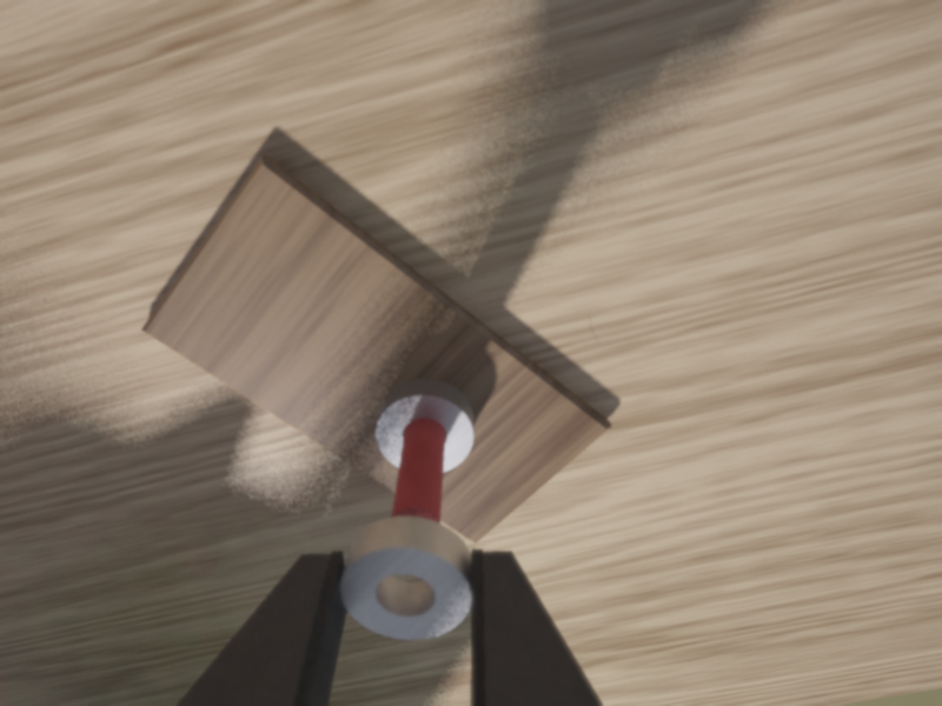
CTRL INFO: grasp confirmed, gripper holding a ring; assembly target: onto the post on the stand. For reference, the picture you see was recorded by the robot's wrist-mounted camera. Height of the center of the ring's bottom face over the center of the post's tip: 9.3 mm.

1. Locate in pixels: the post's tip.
(415, 526)
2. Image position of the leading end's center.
(411, 562)
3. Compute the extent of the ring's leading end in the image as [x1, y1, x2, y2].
[349, 515, 472, 605]
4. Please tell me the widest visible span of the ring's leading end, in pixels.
124 px
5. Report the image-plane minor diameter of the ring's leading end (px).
89 px
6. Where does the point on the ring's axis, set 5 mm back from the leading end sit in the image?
(407, 583)
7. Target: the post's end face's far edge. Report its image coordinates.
(413, 544)
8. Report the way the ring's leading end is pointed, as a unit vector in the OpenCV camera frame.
[0.05, -0.48, 0.87]
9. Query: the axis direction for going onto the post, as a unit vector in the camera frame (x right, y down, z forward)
[0.00, -0.48, 0.88]
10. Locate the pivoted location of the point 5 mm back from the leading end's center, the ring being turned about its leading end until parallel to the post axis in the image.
(408, 583)
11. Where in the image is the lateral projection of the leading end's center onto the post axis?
(411, 563)
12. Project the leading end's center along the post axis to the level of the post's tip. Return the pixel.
(415, 525)
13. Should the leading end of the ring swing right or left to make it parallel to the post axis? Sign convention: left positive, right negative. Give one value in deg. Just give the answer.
3
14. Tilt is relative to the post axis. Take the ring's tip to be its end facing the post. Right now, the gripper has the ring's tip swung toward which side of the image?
Right
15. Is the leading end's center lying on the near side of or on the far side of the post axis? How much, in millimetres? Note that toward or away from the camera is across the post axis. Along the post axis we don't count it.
near side, 0.2 mm
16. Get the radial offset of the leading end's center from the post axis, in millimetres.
0.2 mm
